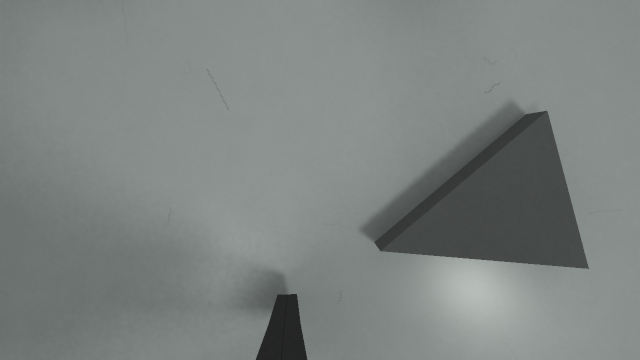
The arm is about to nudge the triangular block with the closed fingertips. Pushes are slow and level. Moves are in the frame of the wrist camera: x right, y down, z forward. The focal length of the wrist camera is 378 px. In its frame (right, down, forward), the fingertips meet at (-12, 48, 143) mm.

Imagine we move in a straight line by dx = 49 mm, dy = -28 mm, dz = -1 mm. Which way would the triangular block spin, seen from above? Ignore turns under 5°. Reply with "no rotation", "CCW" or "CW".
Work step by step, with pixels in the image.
The push goes from (288, 305) to (418, 232).
In the image, it goes mostly right.
The center of mass is at (496, 208).
The push's line passes above the center of mass.
Pushing right, above the center of mass, turns it clockwise.
Answer: CW

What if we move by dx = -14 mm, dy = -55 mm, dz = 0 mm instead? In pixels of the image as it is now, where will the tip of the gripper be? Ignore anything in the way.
(250, 160)

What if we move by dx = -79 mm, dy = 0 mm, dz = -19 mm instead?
(43, 324)
